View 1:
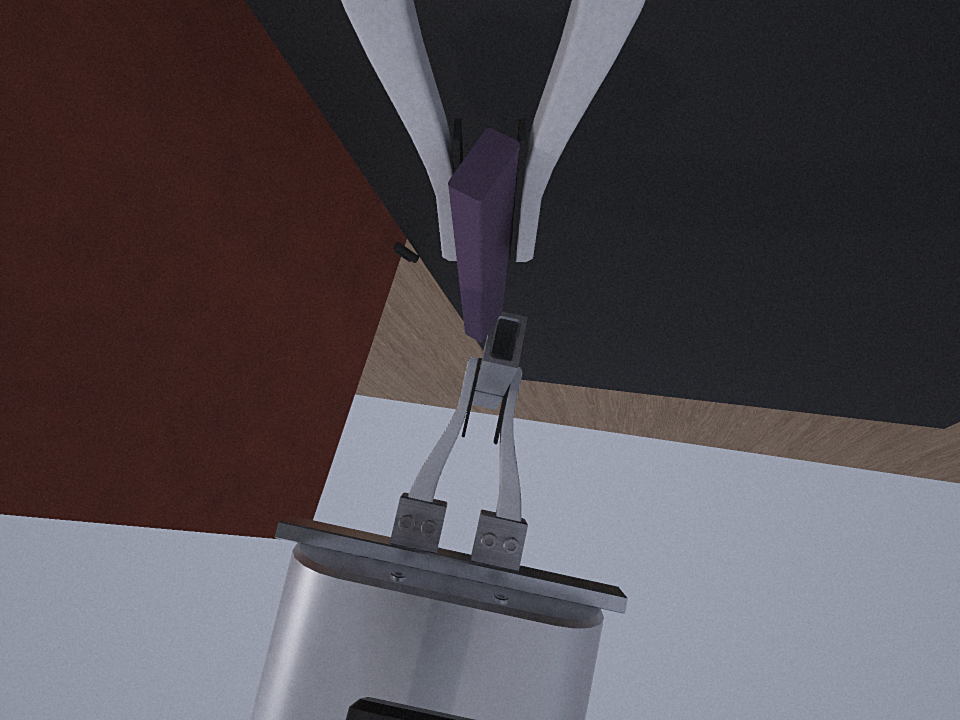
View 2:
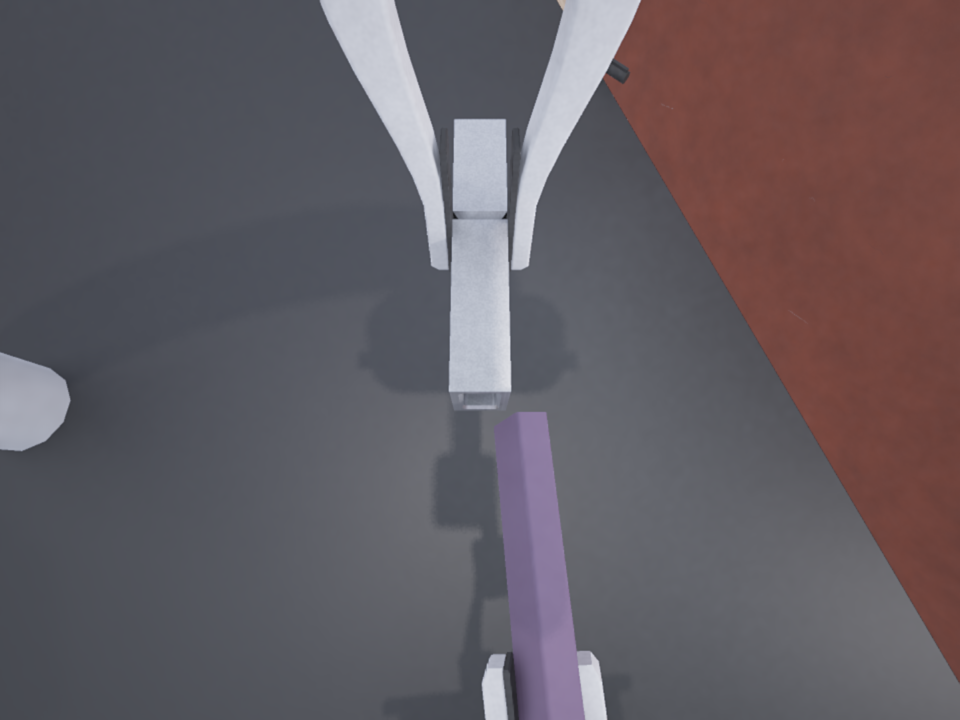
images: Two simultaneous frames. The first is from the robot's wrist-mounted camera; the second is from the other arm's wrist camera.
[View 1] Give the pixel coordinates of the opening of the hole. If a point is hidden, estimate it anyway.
(505, 338)
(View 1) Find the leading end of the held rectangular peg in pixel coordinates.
(483, 321)
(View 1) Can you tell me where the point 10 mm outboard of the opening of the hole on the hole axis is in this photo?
(510, 326)
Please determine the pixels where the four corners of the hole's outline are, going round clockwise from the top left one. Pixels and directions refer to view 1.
(499, 317), (519, 321), (512, 360), (490, 355)
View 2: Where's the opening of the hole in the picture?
(480, 401)
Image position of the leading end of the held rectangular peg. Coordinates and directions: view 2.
(518, 420)
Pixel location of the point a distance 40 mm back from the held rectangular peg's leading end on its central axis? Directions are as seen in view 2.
(543, 653)
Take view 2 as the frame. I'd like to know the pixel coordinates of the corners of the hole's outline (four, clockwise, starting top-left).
(461, 394), (498, 394), (496, 408), (463, 408)
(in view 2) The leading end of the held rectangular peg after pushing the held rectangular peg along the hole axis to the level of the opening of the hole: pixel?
(518, 404)
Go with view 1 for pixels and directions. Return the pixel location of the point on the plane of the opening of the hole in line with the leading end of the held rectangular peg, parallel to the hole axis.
(483, 325)
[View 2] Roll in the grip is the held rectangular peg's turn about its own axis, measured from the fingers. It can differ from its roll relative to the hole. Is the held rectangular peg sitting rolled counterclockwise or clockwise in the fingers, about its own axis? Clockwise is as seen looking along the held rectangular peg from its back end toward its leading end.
clockwise
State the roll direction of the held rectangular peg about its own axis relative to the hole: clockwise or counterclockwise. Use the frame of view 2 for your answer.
clockwise
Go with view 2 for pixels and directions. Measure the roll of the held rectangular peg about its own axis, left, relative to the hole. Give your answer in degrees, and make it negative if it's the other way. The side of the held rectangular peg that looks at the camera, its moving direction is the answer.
-19
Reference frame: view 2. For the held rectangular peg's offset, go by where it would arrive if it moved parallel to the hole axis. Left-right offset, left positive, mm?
-7.6 mm
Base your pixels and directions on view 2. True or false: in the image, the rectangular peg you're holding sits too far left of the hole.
False
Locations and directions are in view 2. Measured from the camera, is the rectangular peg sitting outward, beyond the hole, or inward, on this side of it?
Outward
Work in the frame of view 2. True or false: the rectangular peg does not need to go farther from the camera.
True
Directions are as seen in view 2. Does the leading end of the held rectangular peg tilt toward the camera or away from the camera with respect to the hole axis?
away
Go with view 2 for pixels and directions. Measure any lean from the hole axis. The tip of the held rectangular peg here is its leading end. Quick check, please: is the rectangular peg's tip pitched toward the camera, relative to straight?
No
